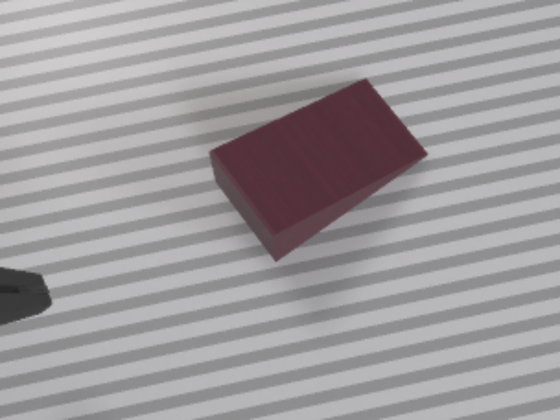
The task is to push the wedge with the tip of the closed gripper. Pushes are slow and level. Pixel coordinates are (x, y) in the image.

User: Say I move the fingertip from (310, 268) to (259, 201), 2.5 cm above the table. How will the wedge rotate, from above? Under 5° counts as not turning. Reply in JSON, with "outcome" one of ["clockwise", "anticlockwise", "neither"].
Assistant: {"outcome": "clockwise"}
